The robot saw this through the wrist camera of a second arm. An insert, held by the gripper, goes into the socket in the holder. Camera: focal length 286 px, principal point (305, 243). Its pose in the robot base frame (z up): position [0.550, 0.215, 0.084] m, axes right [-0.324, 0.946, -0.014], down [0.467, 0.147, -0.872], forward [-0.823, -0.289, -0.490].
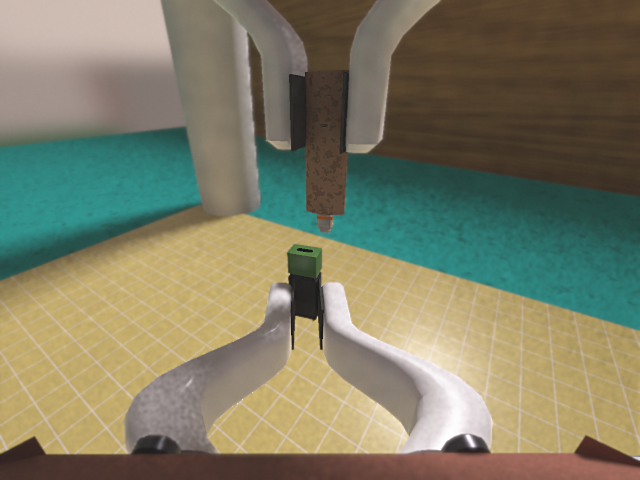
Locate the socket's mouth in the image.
(304, 250)

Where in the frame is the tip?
(324, 232)

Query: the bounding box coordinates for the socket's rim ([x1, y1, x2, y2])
[296, 248, 313, 252]

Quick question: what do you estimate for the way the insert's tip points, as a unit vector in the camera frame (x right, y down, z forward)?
[0.01, 0.90, 0.44]

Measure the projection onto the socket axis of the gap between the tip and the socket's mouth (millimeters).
7.0 mm

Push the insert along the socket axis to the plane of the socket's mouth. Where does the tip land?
(324, 254)

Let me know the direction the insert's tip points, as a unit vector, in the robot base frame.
[0.05, 0.01, -1.00]

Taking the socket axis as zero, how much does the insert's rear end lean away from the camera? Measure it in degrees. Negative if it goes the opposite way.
1

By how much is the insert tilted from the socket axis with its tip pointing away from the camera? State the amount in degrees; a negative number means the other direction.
-1

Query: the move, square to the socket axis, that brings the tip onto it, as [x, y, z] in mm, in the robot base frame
[-0.7, -6.0, -0.1]

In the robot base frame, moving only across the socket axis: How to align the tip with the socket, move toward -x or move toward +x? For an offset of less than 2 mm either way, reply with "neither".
neither

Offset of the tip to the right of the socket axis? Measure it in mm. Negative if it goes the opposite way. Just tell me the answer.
5.5

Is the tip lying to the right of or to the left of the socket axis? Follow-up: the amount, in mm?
Right, 5.5 mm

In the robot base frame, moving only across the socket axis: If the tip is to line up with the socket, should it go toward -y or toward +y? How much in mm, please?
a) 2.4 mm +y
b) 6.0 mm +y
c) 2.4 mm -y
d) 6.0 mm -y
d

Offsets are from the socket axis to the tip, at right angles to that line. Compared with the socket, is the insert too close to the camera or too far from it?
Too close

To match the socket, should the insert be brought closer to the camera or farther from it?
Farther

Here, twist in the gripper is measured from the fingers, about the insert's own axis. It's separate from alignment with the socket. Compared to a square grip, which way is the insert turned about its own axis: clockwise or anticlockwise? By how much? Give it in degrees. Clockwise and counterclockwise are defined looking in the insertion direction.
Hard to tell from this view: somewhere between 10 degrees clockwise and 20 degrees anticlockwise. A closer look or another angle would help.

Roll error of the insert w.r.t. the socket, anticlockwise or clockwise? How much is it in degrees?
Can't tell exactly from this view: somewhere between 24 degrees clockwise and 5 degrees anticlockwise. A closer look or another angle would help.
